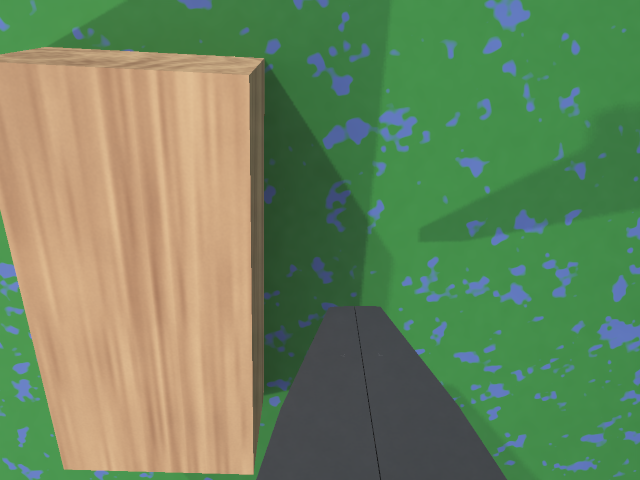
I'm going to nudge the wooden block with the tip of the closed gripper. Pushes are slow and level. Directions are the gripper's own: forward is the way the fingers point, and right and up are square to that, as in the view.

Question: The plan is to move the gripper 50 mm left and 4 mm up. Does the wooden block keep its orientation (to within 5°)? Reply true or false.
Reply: true

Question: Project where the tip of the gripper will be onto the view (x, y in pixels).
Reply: (182, 302)

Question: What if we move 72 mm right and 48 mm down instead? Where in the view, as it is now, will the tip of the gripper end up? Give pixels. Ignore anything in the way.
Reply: (568, 427)

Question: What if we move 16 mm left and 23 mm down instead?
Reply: (302, 373)

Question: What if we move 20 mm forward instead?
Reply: (349, 276)

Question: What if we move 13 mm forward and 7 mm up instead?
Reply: (351, 268)
